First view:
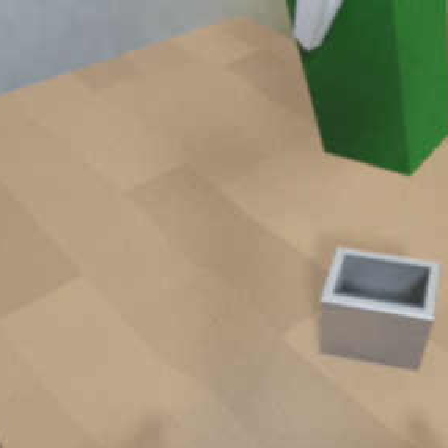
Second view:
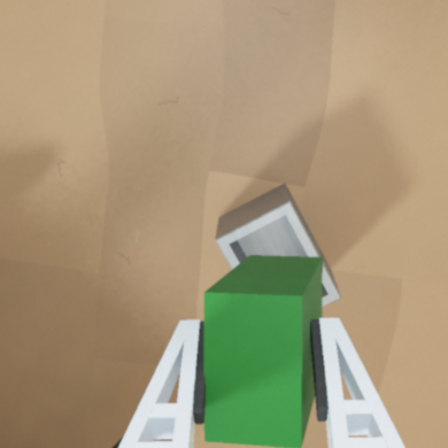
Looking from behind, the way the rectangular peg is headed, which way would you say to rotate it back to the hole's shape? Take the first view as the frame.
Counterclockwise.
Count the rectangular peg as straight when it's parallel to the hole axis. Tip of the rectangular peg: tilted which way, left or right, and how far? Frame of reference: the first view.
13.5° to the right
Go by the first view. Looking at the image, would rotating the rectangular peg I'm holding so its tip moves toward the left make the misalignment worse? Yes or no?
No
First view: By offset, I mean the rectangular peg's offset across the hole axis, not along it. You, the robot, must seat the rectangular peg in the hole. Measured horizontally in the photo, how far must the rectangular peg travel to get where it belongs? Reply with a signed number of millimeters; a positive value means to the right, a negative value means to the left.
+4.6 mm
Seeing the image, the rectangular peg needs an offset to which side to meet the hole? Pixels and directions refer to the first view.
The right
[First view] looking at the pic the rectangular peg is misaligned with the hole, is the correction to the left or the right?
to the right
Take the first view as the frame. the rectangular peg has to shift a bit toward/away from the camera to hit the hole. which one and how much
toward, 2.1 mm
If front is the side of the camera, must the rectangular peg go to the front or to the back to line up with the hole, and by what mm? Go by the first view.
To the front, 2.1 mm.
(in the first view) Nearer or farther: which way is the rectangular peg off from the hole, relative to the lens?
Farther
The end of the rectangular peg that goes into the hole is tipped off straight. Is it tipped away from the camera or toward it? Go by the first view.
away
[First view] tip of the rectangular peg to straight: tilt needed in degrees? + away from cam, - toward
-5.1°
